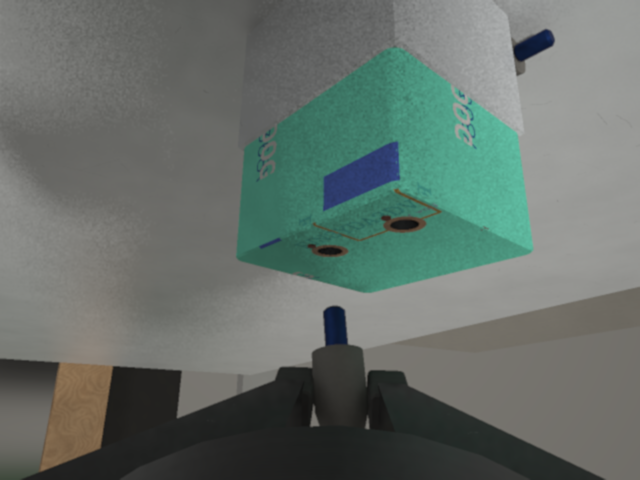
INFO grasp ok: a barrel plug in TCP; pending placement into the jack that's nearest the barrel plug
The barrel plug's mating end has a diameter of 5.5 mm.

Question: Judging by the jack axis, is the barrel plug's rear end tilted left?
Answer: No
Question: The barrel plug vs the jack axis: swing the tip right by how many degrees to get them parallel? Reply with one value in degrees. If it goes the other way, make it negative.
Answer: 4
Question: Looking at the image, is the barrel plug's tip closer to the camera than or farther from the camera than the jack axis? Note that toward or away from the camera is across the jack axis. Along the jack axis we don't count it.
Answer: Farther
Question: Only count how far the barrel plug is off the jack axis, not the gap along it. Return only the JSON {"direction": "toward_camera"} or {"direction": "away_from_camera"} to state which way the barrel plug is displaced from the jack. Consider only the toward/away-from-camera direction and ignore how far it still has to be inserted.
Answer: {"direction": "away_from_camera"}
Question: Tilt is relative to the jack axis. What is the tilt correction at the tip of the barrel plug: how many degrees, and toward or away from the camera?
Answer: 9° toward the camera
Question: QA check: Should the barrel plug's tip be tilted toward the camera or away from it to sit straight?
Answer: The tip should be tilted 9° toward the camera.
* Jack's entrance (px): (329, 251)
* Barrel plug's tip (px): (333, 308)
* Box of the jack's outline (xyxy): [317, 246, 342, 255]
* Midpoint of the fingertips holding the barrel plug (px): (340, 385)
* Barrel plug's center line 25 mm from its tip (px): (342, 414)
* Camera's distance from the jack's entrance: 12.3 cm
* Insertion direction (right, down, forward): [0.02, -0.94, 0.34]
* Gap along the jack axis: 13.2 mm
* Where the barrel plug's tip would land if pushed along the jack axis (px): (334, 257)
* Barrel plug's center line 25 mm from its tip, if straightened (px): (333, 416)
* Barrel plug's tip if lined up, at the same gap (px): (329, 304)
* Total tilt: 10°
